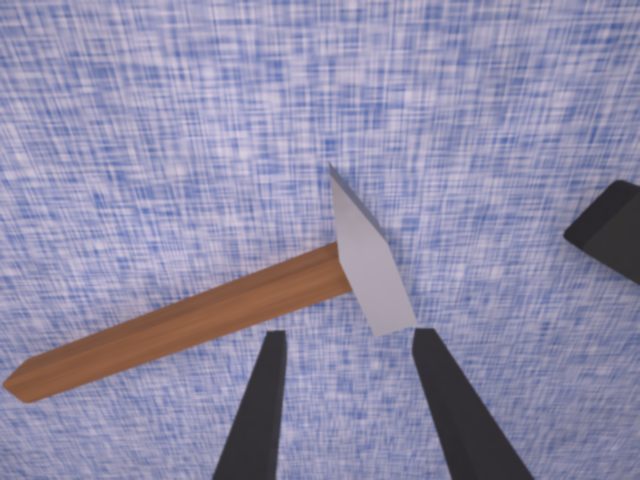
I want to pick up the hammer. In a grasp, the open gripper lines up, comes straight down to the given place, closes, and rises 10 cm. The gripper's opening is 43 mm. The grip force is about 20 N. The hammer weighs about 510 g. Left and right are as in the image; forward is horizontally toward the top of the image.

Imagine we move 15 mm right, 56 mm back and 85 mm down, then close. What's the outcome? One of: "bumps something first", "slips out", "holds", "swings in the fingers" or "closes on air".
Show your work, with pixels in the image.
Open fingertips: [323, 308] and [389, 307]
Their height above the table: 5 mm
Way in: a finger hits the hammer at [397, 324].
Answer: bumps something first

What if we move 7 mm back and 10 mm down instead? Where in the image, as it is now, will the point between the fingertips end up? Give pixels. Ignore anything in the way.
[346, 334]

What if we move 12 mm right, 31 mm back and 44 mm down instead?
[364, 322]
